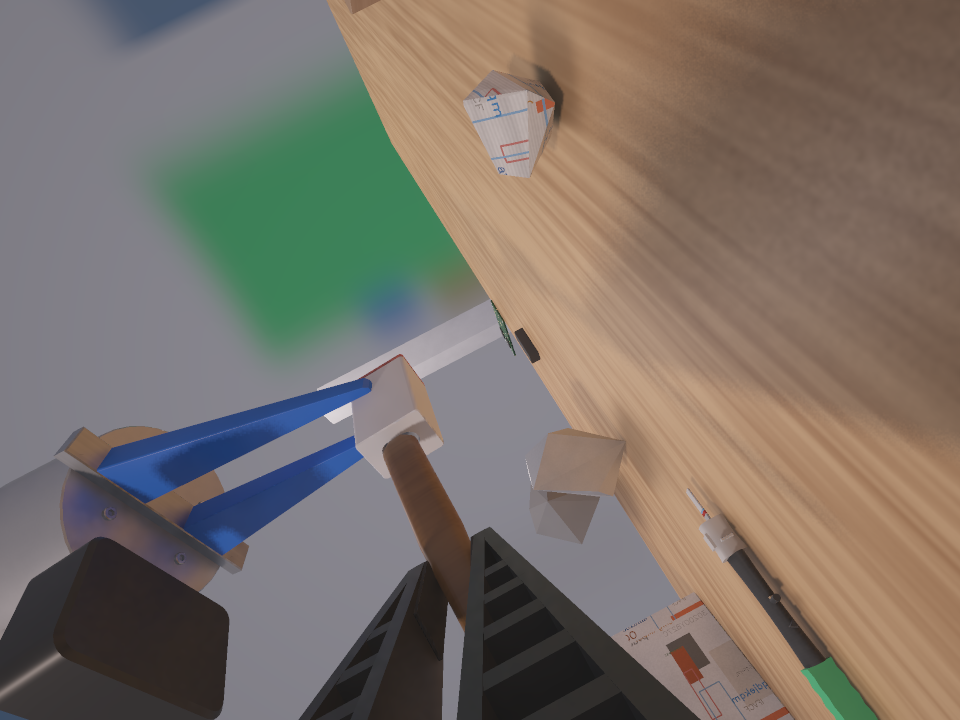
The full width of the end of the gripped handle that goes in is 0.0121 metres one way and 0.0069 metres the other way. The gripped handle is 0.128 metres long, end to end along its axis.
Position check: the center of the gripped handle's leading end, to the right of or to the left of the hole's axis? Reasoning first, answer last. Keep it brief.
Leading end at [397, 442], hole at [401, 445]
Gap along the axis ≈ 0.7 mm
Pushed straight in, it lands at [397, 441]
Its miss has a component of 2.9 px to the left
Scale that way ≈ 3.12 px/mm
Offset = 2.9 / 3.12 = 0.9 mm
Answer: left
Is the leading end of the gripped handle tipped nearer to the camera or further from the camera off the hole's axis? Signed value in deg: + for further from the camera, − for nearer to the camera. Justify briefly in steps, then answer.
If it were straight, the gripped handle would be seen about 39° from end-on
It's seen about 35° from end-on
Its tail end leans 39 - 35 = 4° nearer to the camera, so its leading end points further from the camera
Answer: 4
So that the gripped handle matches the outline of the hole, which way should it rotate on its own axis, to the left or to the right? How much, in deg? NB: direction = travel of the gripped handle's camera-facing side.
left, 4 degrees
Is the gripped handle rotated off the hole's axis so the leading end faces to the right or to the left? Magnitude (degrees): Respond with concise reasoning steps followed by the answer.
Leading end at [397, 442]
50 mm back along its center line: [448, 550]
If it were straight, that would be at [425, 571]
The difference has a component of 27.3 px to the right
At about 4.25 px/mm, that's 27.3 / 4.25 = 6.4 mm
Its tail end leans asin(6.4 / 50) = 7° that way, so its leading end points to the left
Answer: left, 7 degrees
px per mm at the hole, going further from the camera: 2.4
